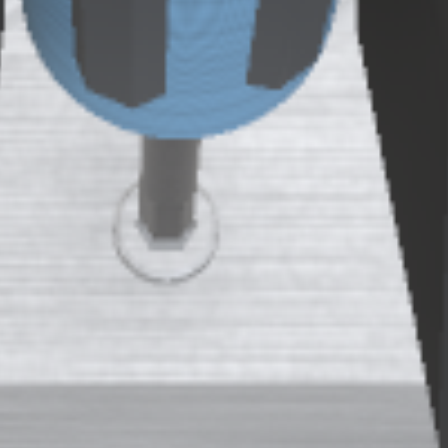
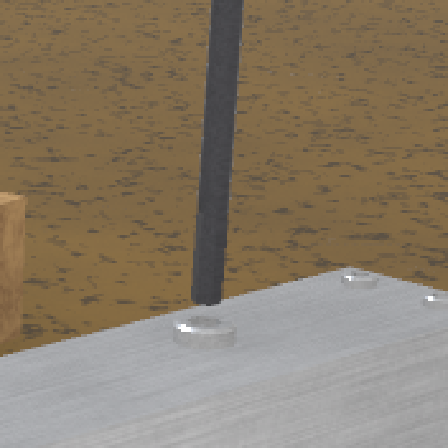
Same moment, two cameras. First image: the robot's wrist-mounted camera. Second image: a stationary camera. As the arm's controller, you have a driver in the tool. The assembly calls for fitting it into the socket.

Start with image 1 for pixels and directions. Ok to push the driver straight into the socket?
Yes. It's lined up and straight, so slide it straight in.
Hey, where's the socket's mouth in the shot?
[166, 223]
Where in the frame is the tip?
[166, 216]
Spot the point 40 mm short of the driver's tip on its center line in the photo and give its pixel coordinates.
[176, 27]
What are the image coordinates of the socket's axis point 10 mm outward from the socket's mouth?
[168, 187]
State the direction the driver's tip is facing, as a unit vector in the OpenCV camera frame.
[0.00, 0.45, 0.89]
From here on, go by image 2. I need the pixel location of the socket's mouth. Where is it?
[204, 321]
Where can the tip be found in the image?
[206, 302]
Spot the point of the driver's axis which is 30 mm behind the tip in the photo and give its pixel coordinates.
[226, 19]
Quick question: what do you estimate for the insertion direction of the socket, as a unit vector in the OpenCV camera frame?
[-0.02, 0.95, 0.32]
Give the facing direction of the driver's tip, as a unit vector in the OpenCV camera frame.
[-0.03, 0.95, 0.32]
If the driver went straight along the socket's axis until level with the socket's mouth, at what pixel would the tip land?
[204, 321]
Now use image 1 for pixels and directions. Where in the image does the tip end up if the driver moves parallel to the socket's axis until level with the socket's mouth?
[166, 224]
